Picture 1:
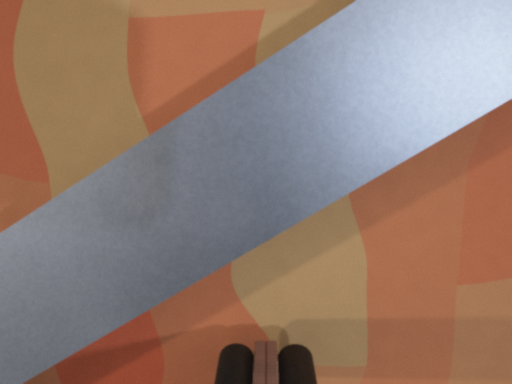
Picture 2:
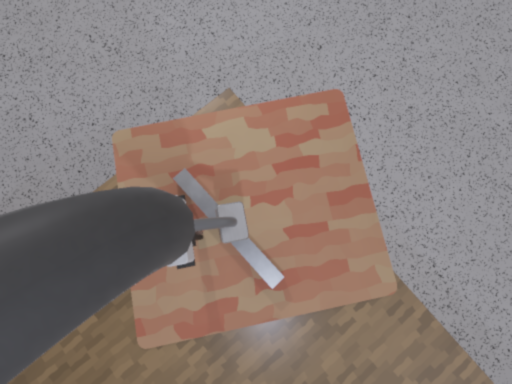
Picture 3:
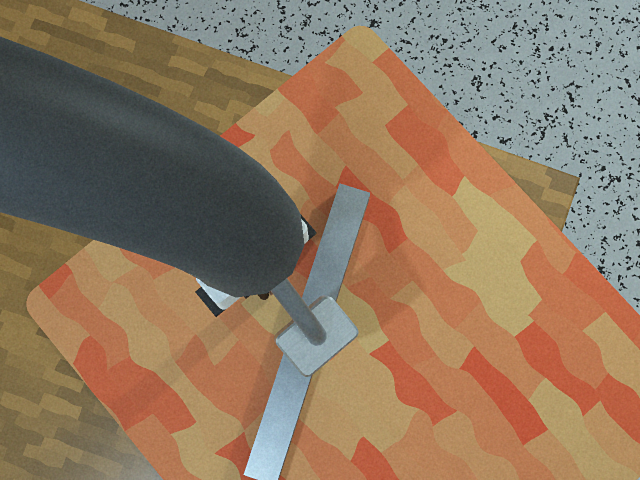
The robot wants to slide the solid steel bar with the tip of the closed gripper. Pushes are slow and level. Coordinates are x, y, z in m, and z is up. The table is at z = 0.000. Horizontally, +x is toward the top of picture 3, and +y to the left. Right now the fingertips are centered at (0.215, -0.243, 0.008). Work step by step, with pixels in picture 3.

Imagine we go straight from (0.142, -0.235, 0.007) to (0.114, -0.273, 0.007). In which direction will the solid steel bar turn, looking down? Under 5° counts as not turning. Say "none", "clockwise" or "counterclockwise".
Center of mass: (309, 331)
Path: (256, 375) to (303, 411)
Looking along the push, its line passes 0.054 m right of the center of mass.
Pushing on the right turns it counterclockwise.
Answer: counterclockwise
